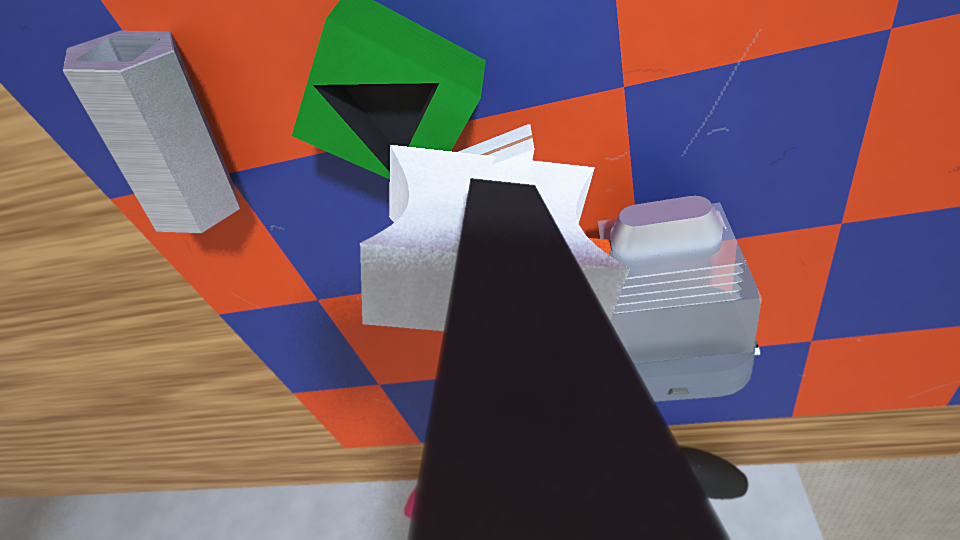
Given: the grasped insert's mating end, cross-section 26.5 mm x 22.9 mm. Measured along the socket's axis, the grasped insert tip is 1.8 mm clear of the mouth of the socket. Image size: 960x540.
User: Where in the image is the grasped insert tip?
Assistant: [487, 170]
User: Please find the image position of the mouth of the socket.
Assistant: [382, 117]
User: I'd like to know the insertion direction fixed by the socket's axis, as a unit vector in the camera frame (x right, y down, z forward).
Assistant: [0.06, -0.70, 0.72]
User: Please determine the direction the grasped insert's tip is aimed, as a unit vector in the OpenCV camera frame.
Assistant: [0.00, -0.62, 0.78]
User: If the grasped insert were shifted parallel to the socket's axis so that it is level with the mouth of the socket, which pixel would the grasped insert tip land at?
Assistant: [488, 166]
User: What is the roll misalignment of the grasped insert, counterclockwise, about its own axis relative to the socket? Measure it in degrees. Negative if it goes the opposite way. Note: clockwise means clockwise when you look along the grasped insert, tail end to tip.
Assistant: 21
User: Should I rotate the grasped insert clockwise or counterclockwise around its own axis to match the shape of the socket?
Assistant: clockwise
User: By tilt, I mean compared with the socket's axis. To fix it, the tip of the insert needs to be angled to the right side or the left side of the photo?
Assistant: It needs to be angled to the right side.
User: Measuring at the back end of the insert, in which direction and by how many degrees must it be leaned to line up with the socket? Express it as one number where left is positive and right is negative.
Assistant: +2°
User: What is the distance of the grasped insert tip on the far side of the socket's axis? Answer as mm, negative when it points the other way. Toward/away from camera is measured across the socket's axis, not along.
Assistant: 5.6
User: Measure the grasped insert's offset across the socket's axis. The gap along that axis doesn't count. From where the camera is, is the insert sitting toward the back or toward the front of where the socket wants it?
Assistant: back
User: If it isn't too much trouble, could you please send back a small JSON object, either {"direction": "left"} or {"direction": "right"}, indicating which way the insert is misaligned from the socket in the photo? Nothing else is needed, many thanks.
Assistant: {"direction": "right"}
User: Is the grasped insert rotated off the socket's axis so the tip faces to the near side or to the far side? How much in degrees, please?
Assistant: far side, 6°
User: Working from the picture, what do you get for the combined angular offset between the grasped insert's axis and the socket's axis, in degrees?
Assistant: 7°
